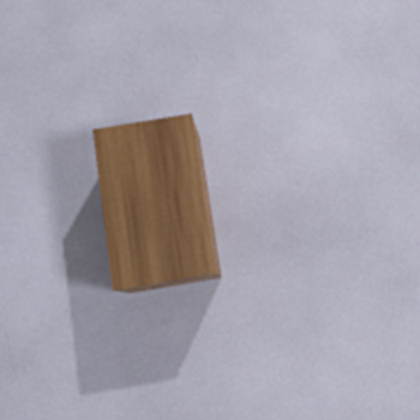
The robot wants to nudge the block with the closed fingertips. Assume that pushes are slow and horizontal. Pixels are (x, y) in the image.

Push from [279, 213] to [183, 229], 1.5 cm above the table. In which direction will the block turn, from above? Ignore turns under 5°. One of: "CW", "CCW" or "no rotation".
CW
